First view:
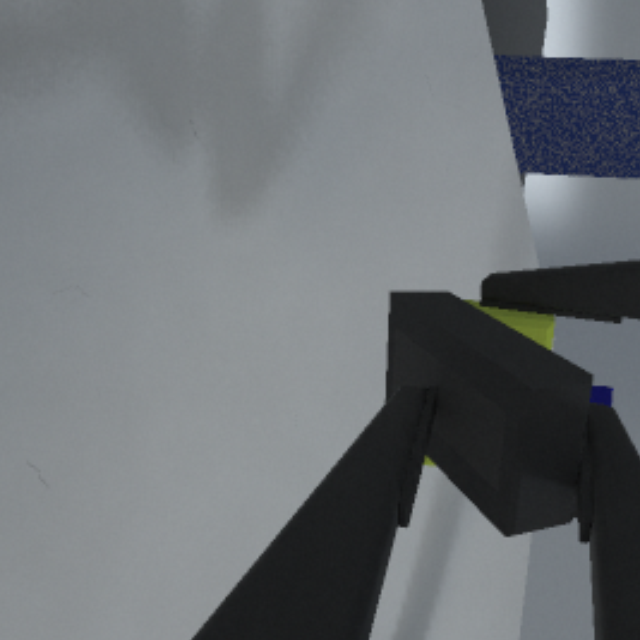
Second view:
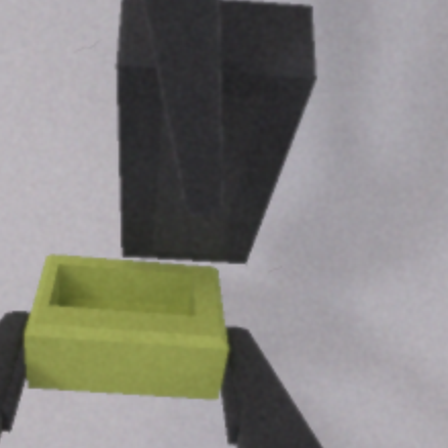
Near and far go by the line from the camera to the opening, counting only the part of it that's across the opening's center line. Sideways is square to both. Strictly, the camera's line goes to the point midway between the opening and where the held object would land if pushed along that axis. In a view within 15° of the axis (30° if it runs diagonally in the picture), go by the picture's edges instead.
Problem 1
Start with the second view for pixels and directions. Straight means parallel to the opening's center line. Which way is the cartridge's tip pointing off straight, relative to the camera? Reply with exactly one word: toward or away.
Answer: away
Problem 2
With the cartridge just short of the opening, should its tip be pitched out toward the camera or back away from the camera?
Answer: Out toward the camera
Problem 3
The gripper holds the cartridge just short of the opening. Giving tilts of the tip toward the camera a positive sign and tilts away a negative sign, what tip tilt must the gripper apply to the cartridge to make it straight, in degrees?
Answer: +31.0°
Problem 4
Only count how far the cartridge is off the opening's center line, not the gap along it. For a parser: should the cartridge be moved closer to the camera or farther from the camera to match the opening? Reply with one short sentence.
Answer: It should be moved closer to the camera.
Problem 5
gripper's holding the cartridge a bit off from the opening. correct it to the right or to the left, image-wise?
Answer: to the left
